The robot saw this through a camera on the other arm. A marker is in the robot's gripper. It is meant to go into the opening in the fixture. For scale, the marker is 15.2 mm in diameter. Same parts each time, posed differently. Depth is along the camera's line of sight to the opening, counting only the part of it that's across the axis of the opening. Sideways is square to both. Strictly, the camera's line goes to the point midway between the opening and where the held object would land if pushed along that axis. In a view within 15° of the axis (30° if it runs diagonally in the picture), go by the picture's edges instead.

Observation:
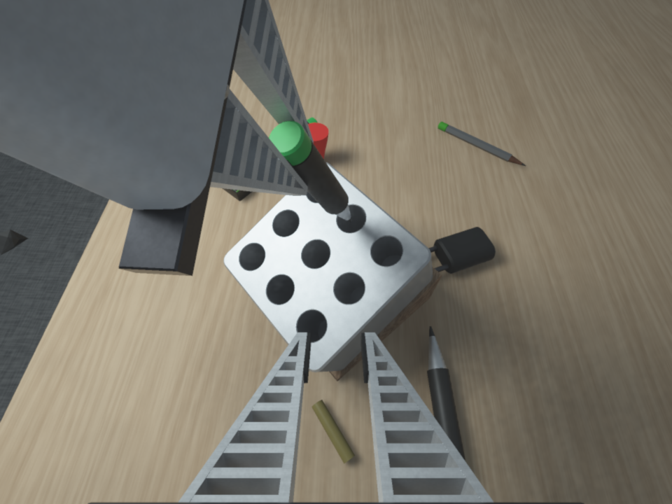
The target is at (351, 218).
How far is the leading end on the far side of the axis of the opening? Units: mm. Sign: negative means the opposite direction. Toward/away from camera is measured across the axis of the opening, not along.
-1
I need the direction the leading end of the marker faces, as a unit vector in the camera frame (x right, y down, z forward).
[0.30, 0.25, 0.92]

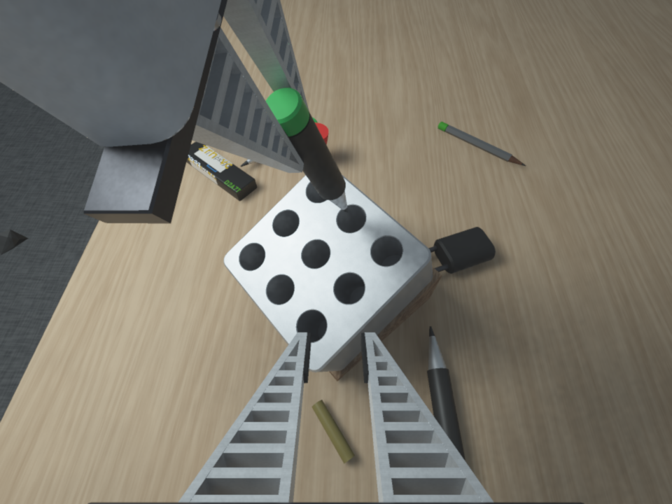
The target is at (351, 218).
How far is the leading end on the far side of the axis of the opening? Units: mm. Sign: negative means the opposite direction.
0
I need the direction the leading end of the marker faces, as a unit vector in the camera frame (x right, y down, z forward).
[0.27, 0.29, 0.92]

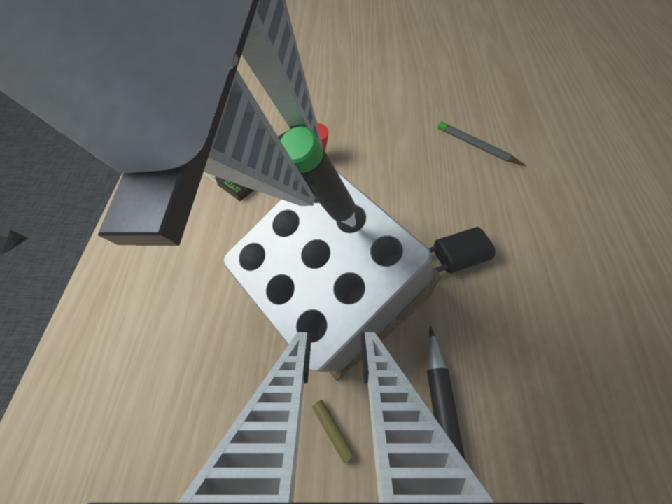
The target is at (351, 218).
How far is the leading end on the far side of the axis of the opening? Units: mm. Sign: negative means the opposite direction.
-8
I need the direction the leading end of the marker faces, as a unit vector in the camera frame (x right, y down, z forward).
[0.27, 0.26, 0.93]

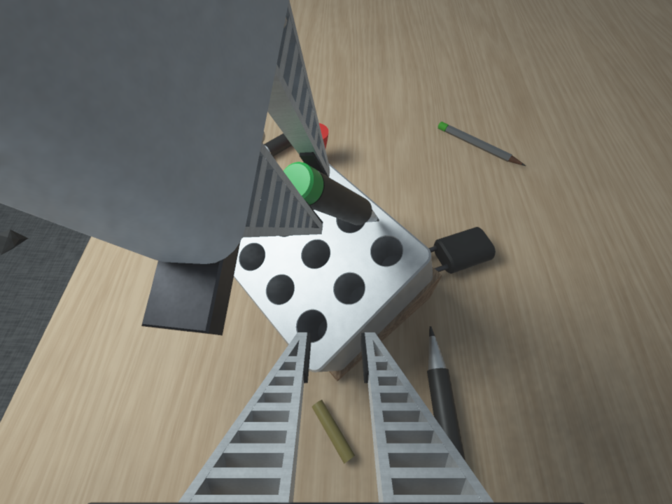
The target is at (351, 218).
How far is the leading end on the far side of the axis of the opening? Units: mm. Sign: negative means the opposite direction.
-10
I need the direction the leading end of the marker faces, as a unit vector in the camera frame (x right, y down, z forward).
[0.43, 0.07, 0.90]

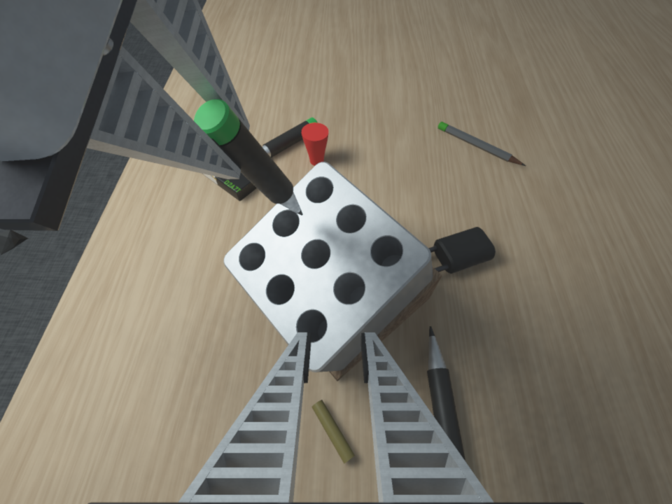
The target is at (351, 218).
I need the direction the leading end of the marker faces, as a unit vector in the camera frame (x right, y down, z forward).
[0.27, 0.29, 0.92]

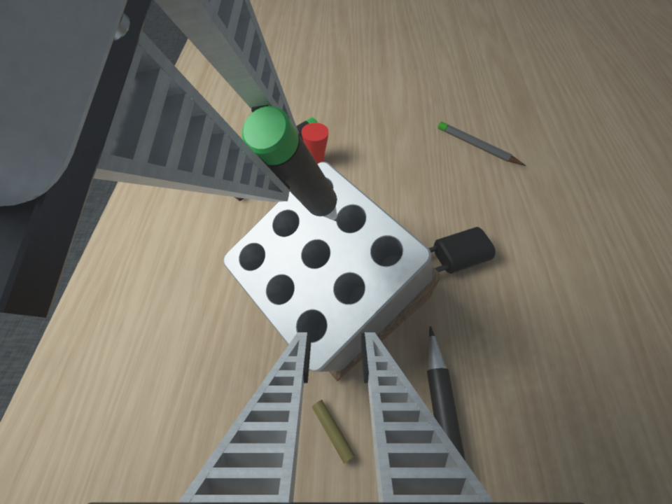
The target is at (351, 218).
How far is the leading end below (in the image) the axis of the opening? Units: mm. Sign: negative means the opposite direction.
12
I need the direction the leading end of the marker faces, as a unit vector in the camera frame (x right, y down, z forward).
[0.22, 0.19, 0.96]
